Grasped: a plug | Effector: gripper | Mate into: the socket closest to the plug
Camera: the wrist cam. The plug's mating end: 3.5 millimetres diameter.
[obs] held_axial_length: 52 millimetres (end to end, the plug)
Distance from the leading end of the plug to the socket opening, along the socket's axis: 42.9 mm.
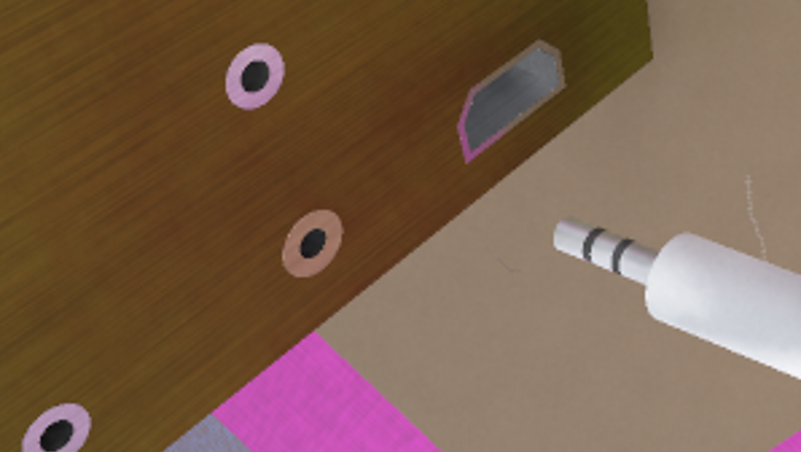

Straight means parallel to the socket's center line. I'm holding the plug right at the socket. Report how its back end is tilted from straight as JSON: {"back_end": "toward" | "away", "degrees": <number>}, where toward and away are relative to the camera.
{"back_end": "toward", "degrees": 4}

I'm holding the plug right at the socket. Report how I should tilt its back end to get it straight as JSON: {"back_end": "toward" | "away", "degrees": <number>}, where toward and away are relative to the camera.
{"back_end": "away", "degrees": 4}

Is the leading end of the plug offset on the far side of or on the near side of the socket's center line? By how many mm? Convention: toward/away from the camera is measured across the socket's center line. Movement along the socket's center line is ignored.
0.1 mm to the near side

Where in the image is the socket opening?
(255, 76)

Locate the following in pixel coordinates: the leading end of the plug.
(561, 231)

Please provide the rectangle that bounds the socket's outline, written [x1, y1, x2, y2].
[240, 60, 269, 92]

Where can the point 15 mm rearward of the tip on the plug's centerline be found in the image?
(683, 280)

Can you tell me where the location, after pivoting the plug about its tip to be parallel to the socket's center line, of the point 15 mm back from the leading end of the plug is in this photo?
(684, 289)

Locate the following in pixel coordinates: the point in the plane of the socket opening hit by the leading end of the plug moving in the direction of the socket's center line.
(249, 84)
